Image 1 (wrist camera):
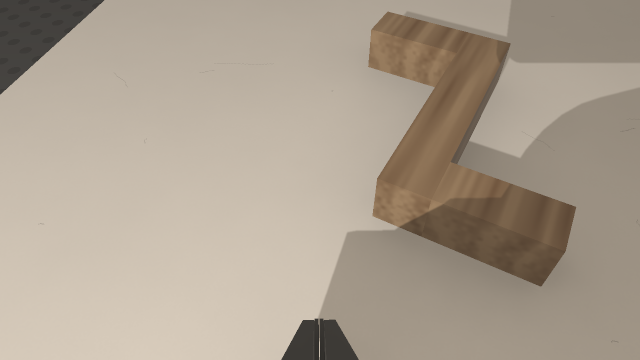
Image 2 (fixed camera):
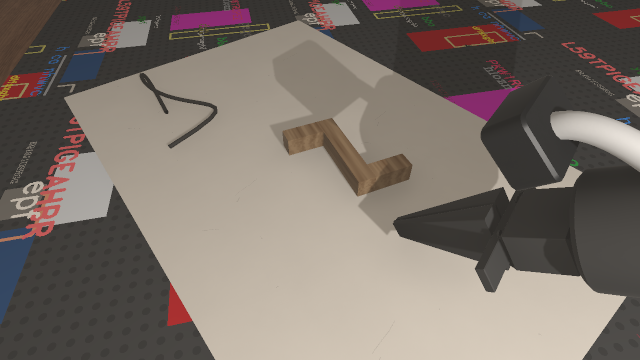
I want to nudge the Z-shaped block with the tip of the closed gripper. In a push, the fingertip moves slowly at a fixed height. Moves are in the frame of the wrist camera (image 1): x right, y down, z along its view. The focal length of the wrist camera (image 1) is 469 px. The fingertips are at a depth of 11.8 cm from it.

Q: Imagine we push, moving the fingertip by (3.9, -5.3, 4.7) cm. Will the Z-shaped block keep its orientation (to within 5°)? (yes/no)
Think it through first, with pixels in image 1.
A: The push goes from (319, 342) to (431, 146).
In image 1, it goes mostly up.
The center of mass is at (448, 121). Projected to the push's height, it's at (450, 112).
The push's line passes through the center of mass.
Pushing up, through the center of mass, slides it with almost no turn.
Answer: yes
